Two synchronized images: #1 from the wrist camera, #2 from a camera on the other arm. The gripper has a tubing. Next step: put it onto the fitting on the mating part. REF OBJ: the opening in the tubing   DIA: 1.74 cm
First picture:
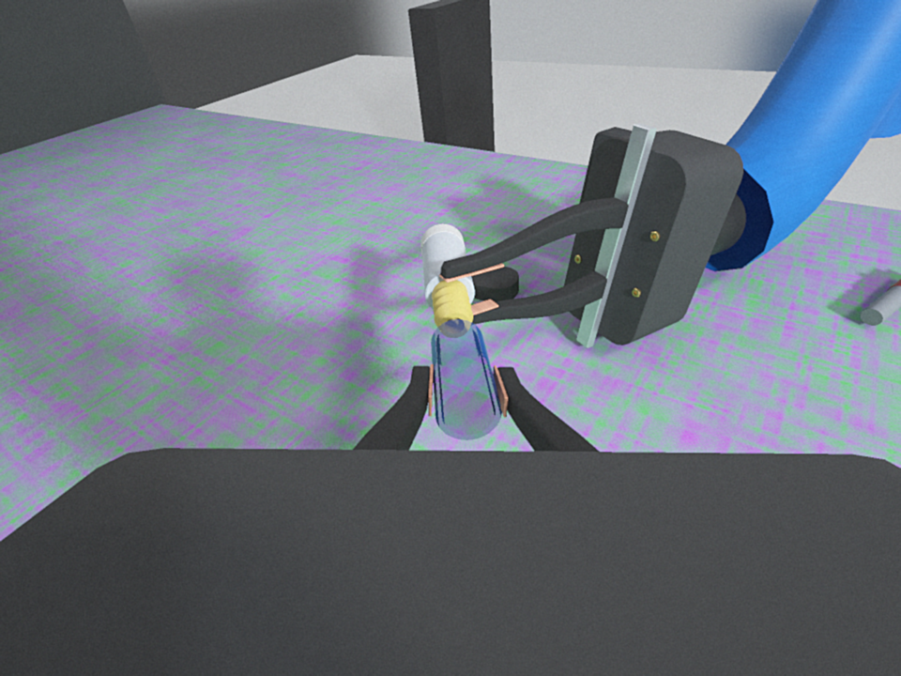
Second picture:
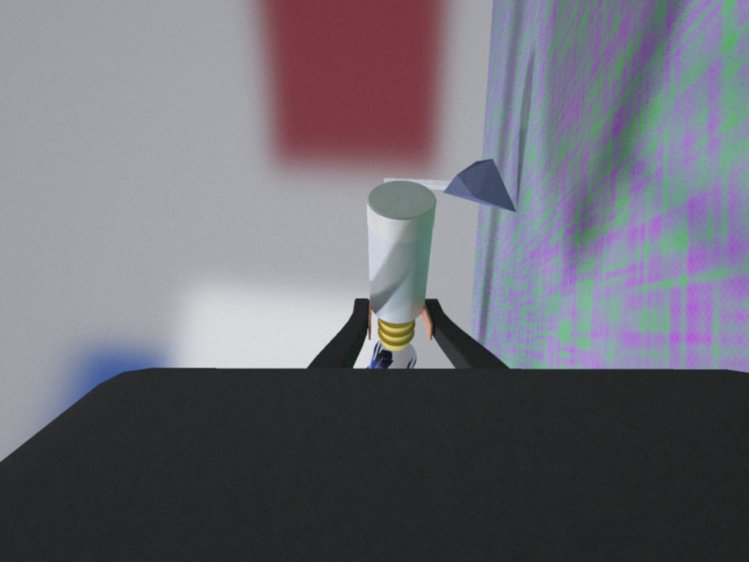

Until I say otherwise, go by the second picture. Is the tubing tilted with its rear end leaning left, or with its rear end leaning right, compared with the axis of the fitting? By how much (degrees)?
left, 9.9 degrees

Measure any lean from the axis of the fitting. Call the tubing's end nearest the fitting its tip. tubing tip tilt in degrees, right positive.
9.9

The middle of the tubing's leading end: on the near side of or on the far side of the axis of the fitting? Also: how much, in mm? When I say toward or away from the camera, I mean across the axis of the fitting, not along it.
0 mm
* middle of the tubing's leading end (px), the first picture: (457, 342)
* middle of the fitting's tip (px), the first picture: (454, 325)
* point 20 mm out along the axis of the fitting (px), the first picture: (459, 355)
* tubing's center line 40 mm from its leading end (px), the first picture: (466, 398)
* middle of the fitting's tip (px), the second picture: (395, 339)
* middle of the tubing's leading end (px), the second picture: (395, 353)
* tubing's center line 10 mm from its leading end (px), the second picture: (391, 364)
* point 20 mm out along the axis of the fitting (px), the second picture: (394, 363)
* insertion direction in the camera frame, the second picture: [-0.01, -0.71, -0.70]
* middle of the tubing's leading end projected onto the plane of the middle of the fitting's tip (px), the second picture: (396, 339)
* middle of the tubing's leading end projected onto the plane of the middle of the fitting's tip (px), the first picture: (454, 326)
